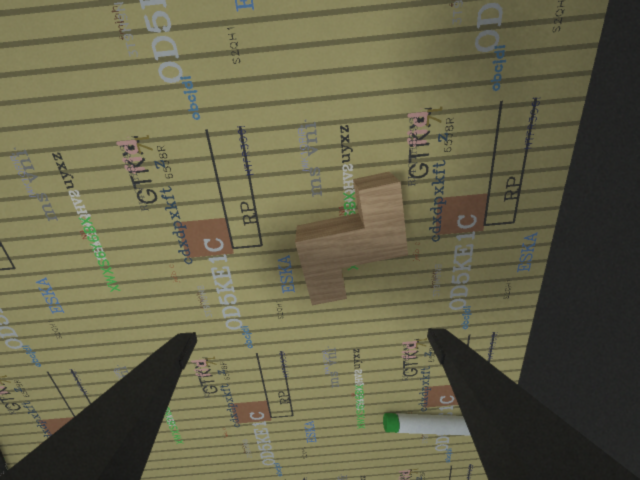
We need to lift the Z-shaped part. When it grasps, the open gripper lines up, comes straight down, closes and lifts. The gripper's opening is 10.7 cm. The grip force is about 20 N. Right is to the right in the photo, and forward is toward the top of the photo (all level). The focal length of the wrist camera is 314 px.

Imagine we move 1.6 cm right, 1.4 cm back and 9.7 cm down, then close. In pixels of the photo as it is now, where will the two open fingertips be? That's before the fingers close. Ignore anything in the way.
[262, 262] and [402, 260]

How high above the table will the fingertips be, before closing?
0.2 cm

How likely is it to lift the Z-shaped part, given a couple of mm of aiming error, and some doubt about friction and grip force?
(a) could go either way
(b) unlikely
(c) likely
c

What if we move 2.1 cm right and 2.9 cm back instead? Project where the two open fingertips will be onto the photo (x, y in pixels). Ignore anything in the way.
[247, 380] and [459, 376]

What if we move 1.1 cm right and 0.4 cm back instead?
[221, 343] and [448, 339]

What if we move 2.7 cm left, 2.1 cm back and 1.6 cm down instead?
[162, 347] and [362, 343]
